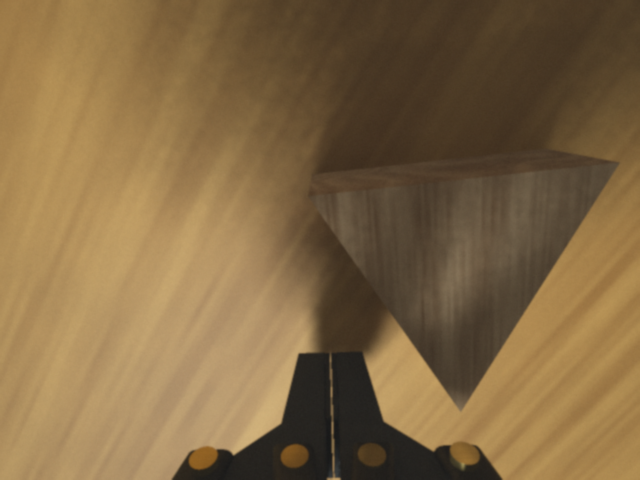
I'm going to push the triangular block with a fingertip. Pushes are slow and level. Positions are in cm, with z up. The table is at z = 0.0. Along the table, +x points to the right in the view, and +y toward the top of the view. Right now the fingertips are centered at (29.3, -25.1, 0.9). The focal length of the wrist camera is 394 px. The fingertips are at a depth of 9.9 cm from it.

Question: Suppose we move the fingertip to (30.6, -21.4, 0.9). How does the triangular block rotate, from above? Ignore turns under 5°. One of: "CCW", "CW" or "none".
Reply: CW
